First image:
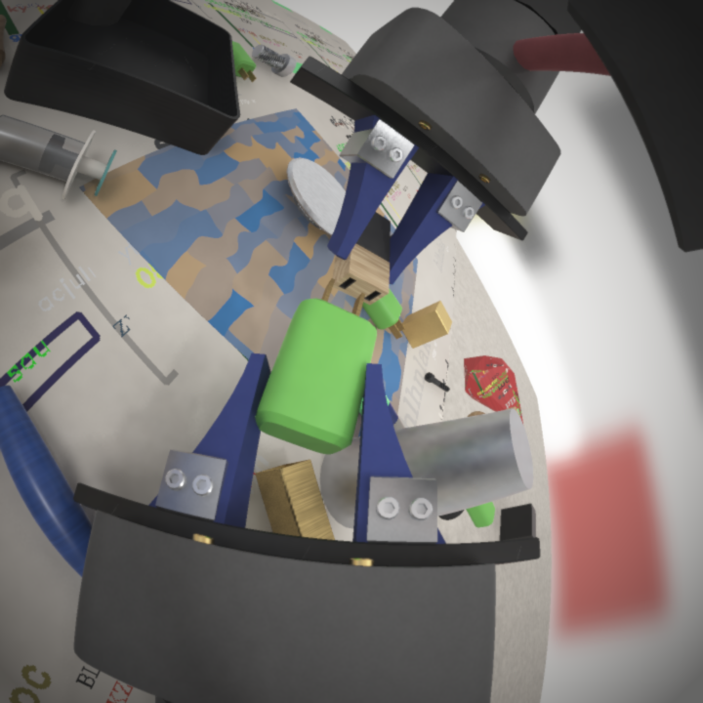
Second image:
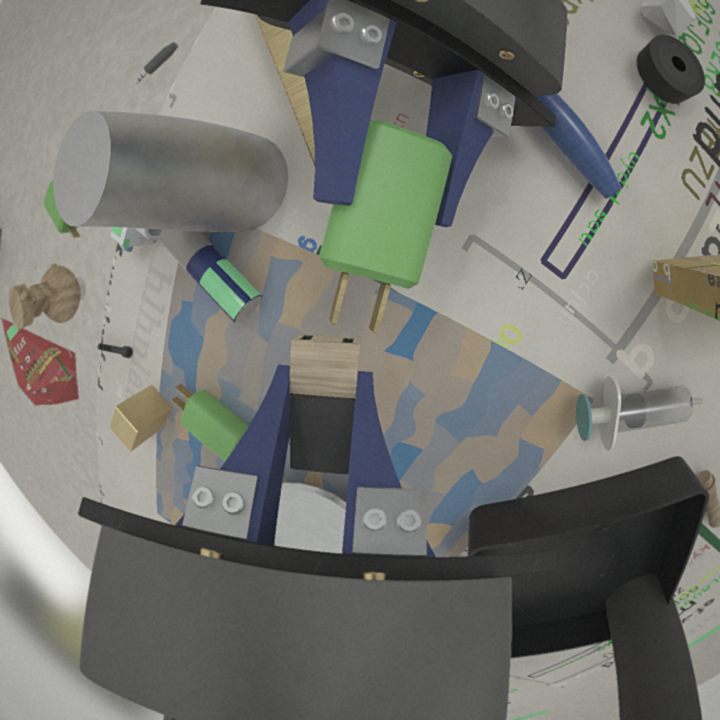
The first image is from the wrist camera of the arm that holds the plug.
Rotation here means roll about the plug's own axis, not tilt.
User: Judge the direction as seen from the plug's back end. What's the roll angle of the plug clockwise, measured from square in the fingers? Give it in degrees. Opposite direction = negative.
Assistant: 22
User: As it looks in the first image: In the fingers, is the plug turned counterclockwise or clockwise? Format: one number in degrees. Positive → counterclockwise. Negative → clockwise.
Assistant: -22
